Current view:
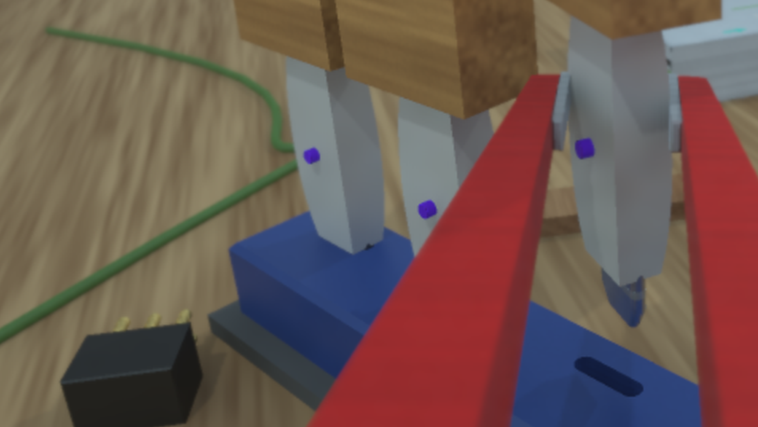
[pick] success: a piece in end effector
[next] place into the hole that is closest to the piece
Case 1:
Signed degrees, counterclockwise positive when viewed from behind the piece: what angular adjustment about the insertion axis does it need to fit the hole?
+23
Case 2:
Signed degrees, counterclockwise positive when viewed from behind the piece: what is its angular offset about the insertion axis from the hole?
-23
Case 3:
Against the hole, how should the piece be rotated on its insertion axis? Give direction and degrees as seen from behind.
Anticlockwise 23°
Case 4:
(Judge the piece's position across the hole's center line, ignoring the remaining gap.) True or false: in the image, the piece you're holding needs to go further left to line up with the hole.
True
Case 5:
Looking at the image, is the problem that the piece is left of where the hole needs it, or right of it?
It's right of it.
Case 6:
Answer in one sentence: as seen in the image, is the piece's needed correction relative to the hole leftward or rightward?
Its needed correction is leftward.
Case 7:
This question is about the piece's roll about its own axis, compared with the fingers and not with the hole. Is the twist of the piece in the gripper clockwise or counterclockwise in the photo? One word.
counterclockwise
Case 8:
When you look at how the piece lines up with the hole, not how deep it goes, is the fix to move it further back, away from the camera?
No
